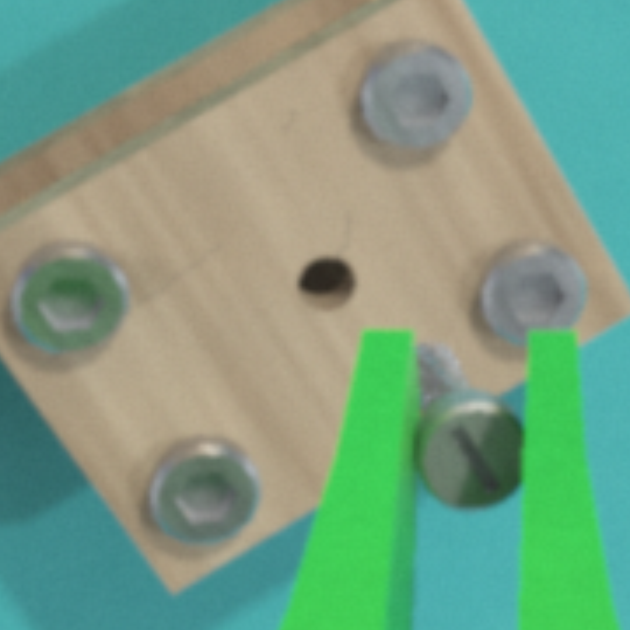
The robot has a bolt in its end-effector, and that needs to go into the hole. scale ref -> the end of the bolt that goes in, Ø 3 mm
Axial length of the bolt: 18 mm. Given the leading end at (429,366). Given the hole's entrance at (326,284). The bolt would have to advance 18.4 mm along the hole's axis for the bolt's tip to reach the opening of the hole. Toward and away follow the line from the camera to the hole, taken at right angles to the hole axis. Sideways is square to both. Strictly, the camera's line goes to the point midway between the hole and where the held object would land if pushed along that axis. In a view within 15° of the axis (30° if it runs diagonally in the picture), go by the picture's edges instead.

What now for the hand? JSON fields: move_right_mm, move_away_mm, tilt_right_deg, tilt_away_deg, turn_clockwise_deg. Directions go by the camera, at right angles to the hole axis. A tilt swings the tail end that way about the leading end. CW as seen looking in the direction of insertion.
{"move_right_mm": -3.2, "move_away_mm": -0.1, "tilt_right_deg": 1, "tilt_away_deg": 7, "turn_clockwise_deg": 0}
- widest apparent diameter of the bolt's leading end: 53 px
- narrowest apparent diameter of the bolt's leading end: 50 px
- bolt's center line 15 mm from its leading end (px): (467,442)
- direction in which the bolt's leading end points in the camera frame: [-0.27, -0.19, 0.94]
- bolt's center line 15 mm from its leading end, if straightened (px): (486,471)
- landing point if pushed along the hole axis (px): (373,261)
